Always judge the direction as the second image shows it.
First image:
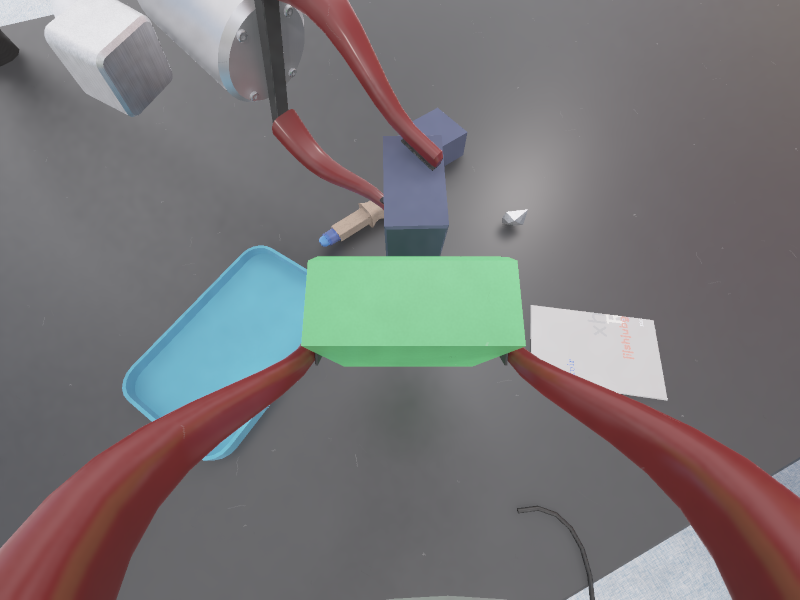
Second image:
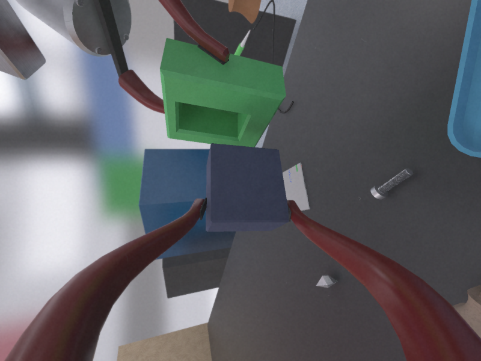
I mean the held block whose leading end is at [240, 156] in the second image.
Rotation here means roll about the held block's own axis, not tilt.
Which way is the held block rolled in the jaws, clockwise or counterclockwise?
Clockwise
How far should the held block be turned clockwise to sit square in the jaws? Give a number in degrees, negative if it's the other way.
-13.5
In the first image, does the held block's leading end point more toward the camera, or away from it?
Toward
